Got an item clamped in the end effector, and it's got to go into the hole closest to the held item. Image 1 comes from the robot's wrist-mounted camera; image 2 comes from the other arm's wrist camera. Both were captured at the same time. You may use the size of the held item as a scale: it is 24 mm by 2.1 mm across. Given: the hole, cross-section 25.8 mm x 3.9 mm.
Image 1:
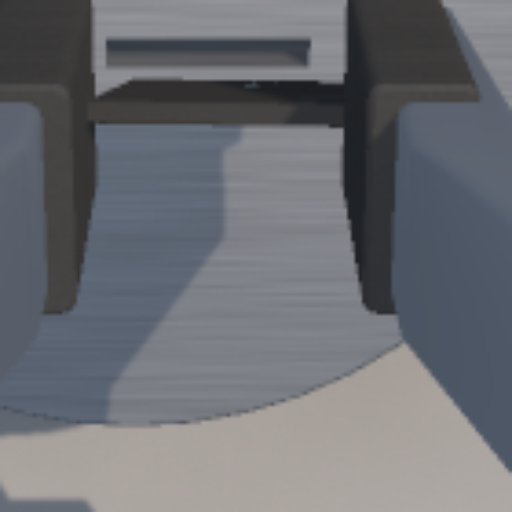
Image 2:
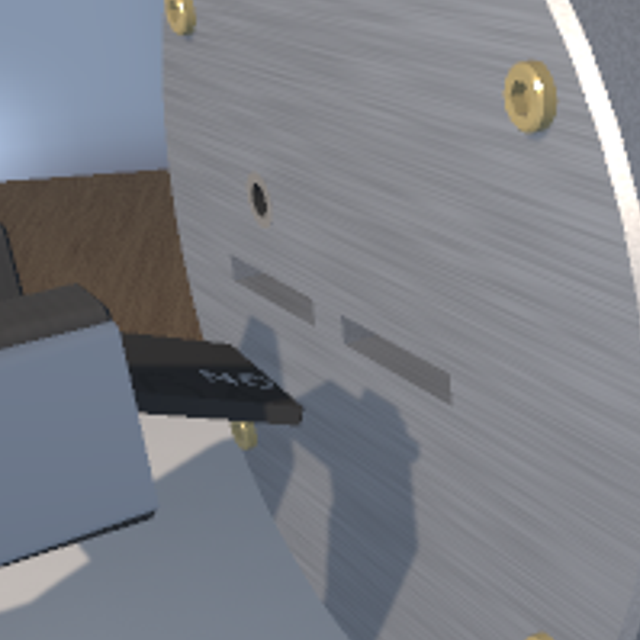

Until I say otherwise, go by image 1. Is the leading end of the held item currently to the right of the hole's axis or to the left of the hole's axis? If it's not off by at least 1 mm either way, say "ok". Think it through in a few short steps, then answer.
Leading end at (238, 89), hole at (207, 53)
Gap along the axis ≈ 18.3 mm
Pushed straight in, it lands at (232, 33)
Its miss has a component of 25.9 px right
Scale that way ≈ 7.93 px/mm
Offset = 25.9 / 7.93 = 3.3 mm
=> right
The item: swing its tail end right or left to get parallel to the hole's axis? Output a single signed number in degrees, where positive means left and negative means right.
-5
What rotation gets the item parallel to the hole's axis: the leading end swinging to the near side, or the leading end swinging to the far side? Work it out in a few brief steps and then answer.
Leading end at (238, 89)
30 mm back along its center line: (216, 112)
If it were straight, that would be at (250, 211)
The difference has a component of 93.9 px to the near side
At about 9.81 px/mm, that's 93.9 / 9.81 = 9.6 mm
Its tail end leans asin(9.6 / 30) = 19° that way, so its leading end points to the far side
=> near side
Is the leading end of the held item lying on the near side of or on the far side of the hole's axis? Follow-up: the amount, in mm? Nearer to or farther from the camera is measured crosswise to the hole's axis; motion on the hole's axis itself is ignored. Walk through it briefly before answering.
Image 1: leading end at (238, 89), hole at (207, 53)
Image 2: leading end at (264, 382), hole at (393, 358)
Let g be the gap along the axis, d the offset away from image 1's camera, and s the offset to the right in image 1
s ≈ 3.3 mm
In image 1 it looks 4.2 mm out along the axis: 0.36 g + 0.93 d - 0.02 s = 4.2
In image 2 it looks 14.6 mm out along the axis: 0.89 g + 0.15 d - 0.42 s = 14.6
Solving: g = 18.4 mm, d = -2.5 mm
=> 2.5 mm to the near side
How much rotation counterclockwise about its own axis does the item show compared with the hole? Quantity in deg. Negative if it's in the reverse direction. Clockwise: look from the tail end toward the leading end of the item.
1
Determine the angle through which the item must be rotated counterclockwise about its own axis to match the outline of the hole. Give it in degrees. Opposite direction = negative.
-1
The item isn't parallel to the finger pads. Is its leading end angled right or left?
right
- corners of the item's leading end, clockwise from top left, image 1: (133, 78), (343, 81), (343, 100), (133, 97)
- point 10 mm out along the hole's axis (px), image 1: (209, 83)
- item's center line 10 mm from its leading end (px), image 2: (177, 374)
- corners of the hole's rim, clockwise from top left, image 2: (340, 314), (449, 374), (451, 406), (343, 344)
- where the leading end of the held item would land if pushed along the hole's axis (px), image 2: (404, 344)
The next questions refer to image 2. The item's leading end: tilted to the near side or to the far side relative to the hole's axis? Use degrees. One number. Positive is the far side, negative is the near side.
1
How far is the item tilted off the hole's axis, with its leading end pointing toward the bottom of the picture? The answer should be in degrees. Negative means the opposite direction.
19
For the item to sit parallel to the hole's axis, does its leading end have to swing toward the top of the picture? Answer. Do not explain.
yes
